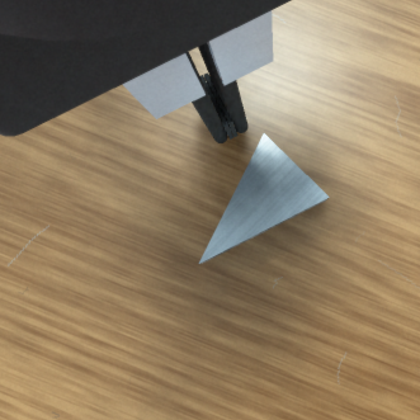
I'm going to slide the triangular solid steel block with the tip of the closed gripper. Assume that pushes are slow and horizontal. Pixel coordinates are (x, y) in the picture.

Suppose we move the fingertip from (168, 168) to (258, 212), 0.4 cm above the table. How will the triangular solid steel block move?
It slides, and turns counterclockwise by about 40° (seen from above).

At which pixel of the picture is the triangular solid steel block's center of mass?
(264, 199)
